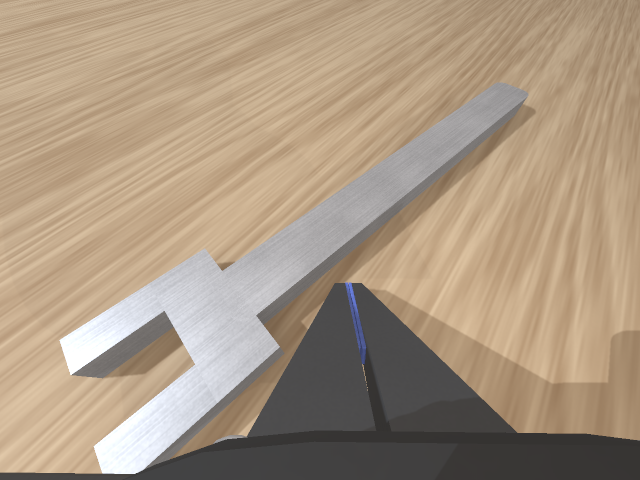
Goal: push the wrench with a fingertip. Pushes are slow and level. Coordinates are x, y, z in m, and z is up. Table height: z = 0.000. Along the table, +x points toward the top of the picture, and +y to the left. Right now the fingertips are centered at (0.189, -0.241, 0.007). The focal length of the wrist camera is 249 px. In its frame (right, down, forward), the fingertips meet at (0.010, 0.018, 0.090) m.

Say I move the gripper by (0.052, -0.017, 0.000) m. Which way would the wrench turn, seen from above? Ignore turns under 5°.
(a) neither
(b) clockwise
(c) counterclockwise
a

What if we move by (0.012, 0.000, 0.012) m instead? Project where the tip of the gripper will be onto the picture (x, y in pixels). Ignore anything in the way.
(349, 242)
